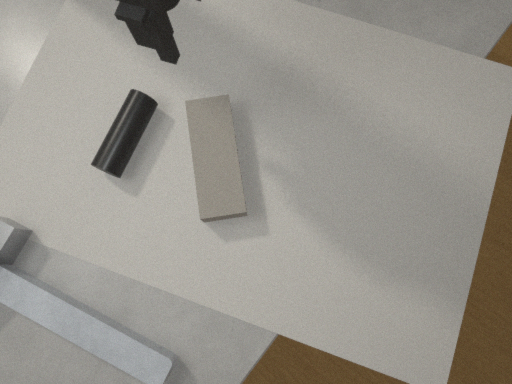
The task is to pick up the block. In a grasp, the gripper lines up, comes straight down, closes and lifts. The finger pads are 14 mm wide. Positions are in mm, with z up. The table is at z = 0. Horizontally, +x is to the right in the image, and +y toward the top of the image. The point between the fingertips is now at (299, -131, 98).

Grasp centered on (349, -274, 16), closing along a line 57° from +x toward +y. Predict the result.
It slips out as the fingers close.
